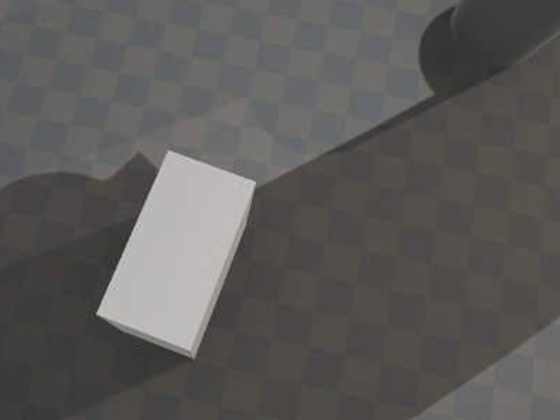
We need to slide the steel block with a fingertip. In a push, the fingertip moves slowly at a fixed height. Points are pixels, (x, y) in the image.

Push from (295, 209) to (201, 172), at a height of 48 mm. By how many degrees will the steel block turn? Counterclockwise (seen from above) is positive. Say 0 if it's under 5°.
32
